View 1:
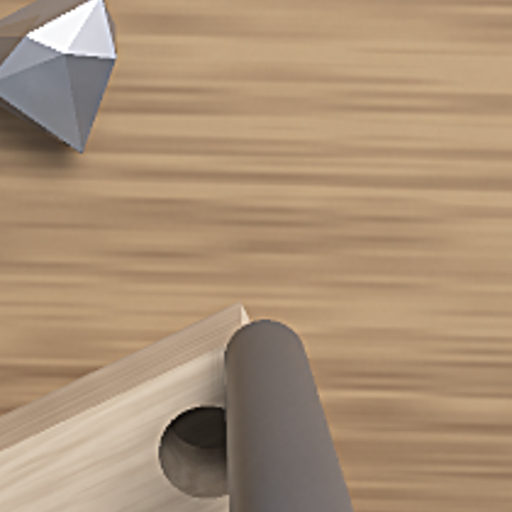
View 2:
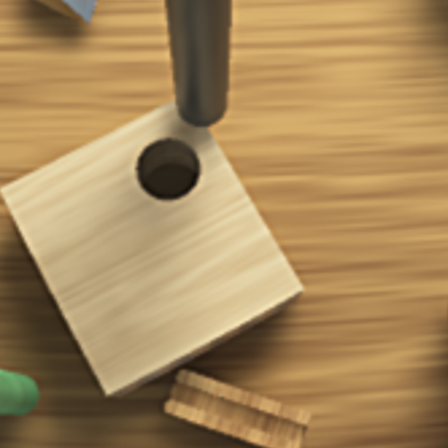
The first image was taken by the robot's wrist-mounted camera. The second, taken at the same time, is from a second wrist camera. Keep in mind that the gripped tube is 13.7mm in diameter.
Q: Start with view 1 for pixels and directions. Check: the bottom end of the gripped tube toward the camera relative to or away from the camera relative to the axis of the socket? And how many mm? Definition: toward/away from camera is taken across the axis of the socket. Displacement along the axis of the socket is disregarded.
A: toward, 17 mm

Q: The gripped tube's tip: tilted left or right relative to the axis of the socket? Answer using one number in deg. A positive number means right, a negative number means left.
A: 0

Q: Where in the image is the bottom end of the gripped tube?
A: (264, 359)

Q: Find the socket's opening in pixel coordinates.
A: (207, 452)

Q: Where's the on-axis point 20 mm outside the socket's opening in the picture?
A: (206, 493)

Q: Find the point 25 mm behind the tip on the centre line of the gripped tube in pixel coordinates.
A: (271, 400)

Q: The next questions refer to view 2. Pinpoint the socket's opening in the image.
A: (168, 169)

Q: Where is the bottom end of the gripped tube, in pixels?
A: (202, 102)

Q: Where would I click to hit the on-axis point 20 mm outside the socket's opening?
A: (164, 150)

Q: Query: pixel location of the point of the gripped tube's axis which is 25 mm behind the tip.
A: (200, 71)

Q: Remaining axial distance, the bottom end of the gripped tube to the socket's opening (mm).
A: 2 mm

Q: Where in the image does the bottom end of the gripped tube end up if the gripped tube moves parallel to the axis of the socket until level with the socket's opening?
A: (202, 104)

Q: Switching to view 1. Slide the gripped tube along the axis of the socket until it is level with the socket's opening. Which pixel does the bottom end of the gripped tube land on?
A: (264, 356)
